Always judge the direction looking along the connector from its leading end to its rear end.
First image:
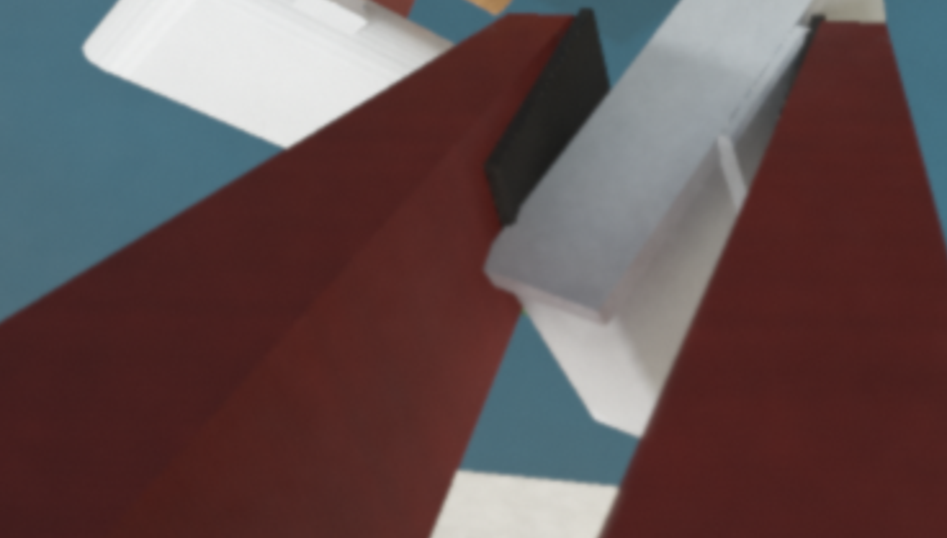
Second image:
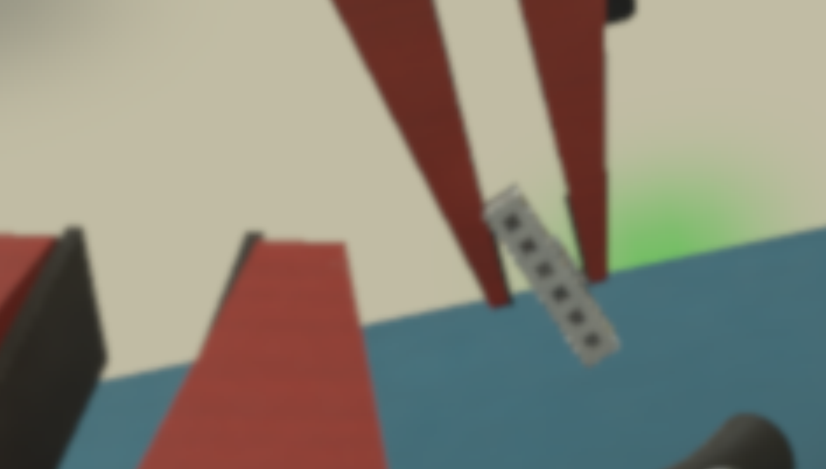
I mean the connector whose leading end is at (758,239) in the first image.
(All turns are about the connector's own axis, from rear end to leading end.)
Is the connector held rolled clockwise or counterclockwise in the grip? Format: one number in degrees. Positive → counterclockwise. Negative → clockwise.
19.9
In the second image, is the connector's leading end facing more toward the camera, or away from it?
toward
